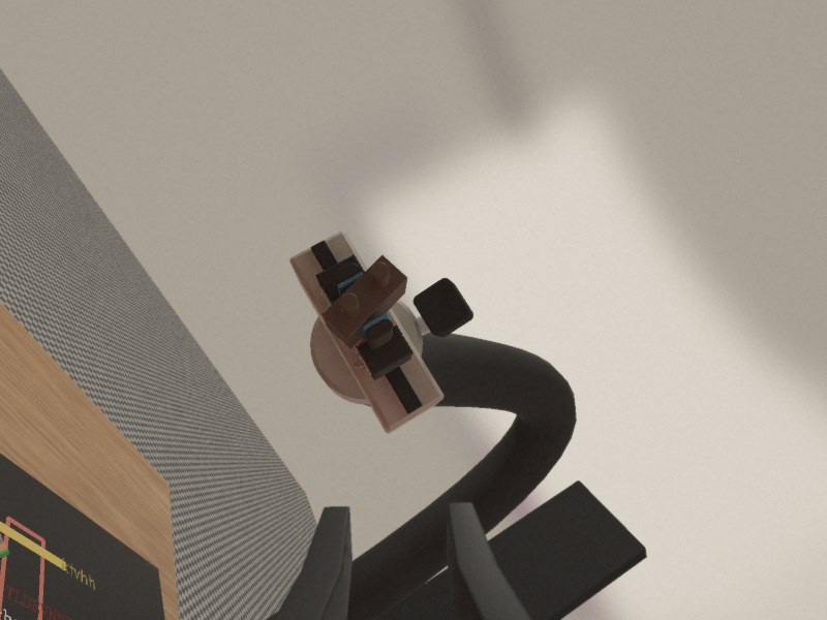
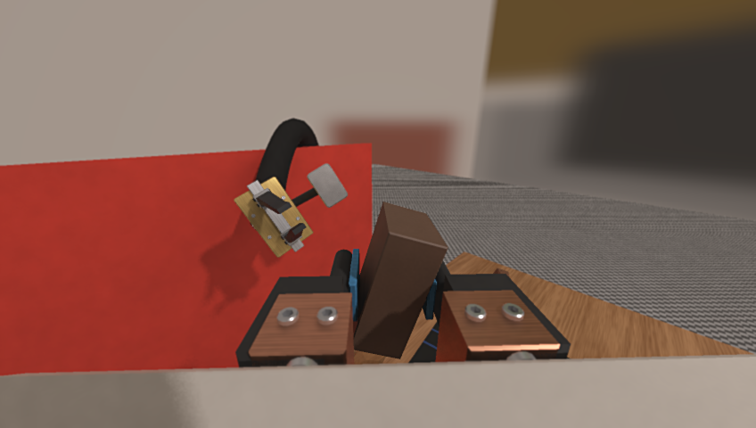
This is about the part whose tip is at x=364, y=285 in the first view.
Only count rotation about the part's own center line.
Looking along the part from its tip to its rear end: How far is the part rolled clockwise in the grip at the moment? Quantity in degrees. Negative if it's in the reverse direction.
-16

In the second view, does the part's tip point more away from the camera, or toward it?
away
